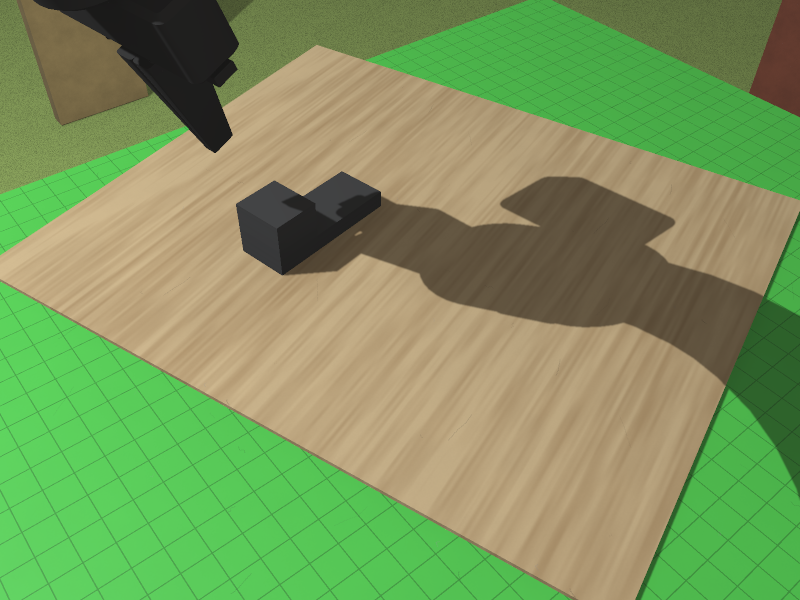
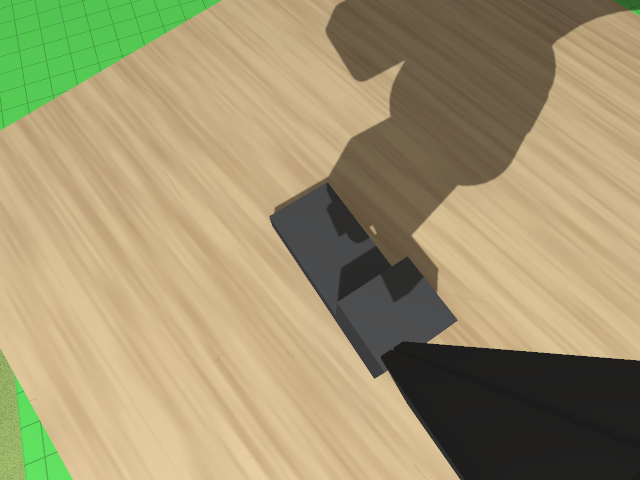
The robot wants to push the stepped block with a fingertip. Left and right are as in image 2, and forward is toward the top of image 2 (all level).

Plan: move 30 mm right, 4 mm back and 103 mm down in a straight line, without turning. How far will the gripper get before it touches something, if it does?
About 82 mm
